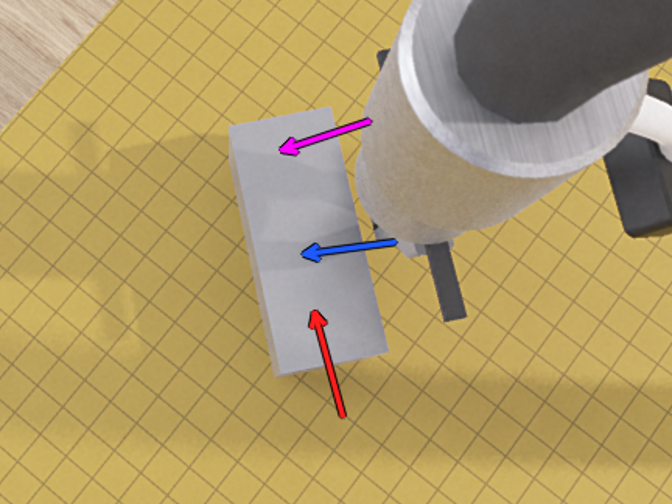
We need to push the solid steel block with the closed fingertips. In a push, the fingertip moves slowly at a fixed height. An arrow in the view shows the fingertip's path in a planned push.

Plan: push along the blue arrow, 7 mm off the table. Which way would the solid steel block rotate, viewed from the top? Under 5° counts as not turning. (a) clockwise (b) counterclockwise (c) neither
c
